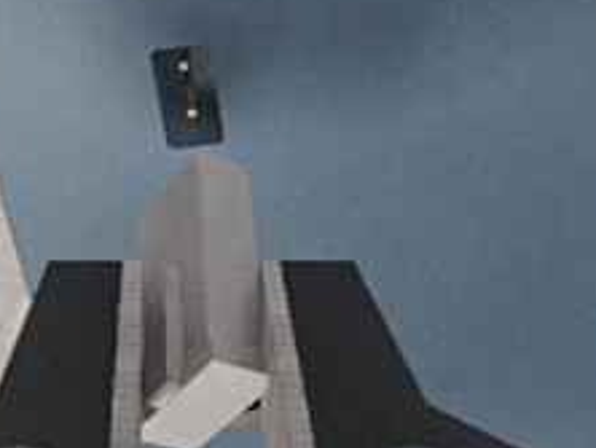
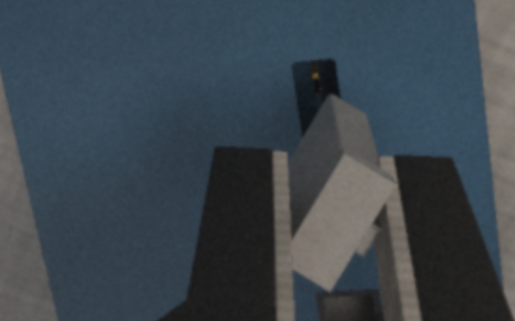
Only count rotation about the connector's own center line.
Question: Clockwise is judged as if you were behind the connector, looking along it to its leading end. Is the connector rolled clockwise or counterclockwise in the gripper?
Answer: clockwise
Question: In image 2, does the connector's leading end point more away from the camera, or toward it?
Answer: away
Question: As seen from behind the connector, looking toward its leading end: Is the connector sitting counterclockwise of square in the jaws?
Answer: no
